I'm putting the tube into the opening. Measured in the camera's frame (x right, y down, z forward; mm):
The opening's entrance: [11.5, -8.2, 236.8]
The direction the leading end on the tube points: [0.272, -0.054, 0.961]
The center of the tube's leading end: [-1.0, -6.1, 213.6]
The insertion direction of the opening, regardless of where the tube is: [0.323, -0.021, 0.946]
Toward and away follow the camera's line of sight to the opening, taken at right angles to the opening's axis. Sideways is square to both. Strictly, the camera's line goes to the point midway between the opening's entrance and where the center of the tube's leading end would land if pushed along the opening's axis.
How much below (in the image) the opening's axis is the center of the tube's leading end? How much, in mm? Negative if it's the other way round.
1.7

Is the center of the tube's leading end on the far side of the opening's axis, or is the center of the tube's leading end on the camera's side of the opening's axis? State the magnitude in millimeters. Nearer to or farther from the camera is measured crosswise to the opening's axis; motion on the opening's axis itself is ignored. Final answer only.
Far side, 4.4 mm

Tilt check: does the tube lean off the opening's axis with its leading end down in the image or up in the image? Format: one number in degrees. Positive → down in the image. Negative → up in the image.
-2

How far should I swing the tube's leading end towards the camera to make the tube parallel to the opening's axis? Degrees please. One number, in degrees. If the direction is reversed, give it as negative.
3
